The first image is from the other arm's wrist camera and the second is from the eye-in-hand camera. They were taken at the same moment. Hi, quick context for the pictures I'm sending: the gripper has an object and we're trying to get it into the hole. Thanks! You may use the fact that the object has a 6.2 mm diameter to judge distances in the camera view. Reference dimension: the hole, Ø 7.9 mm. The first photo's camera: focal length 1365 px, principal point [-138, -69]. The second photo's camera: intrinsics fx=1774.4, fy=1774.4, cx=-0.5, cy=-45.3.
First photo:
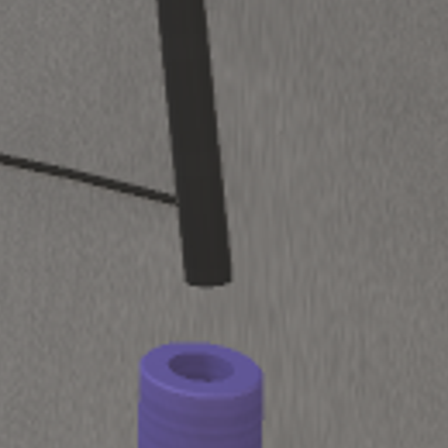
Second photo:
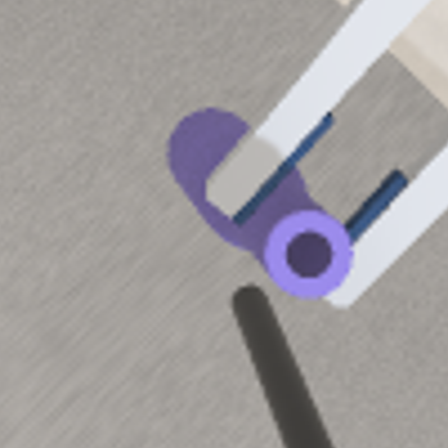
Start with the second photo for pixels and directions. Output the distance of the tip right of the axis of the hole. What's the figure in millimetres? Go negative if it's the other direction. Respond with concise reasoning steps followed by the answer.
Tip at [249, 303], hole at [309, 254]
Gap along the axis ≈ 6.1 mm
Pushed straight in, it lands at [244, 295]
Its miss has a component of 64.4 px left
Scale that way ≈ 6.01 px/mm
Offset = 64.4 / 6.01 = 10.7 mm
Answer: -10.7

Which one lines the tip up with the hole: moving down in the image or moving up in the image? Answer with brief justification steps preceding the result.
Tip at [249, 303], hole at [309, 254]
Gap along the axis ≈ 6.1 mm
Pushed straight in, it lands at [244, 295]
Its miss has a component of 40.5 px down in the image
Scale that way ≈ 6.0 px/mm
Offset = 40.5 / 6.0 = 6.8 mm
Answer: Up

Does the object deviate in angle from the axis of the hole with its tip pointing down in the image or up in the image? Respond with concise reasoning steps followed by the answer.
Tip at [249, 303]
50 mm back along its center line: [304, 435]
If it were straight, that would be at [303, 382]
The difference has a component of 53.7 px down in the image
At about 7.39 px/mm, that's 53.7 / 7.39 = 7.3 mm
Its rear end leans asin(7.3 / 50) = 8° that way, so its tip points up in the image
Answer: Up
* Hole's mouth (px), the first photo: [201, 366]
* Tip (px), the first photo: [208, 280]
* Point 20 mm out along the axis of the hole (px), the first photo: [204, 208]
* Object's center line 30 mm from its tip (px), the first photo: [185, 50]
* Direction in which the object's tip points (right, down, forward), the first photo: [0.11, 0.99, 0.02]
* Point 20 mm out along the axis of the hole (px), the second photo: [332, 278]
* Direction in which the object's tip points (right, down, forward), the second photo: [-0.01, -0.16, 0.99]
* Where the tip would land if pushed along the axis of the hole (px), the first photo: [207, 324]

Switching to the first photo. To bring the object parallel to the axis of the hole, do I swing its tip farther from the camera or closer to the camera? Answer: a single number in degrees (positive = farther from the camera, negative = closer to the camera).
5

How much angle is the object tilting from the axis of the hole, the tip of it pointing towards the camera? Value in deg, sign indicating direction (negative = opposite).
5
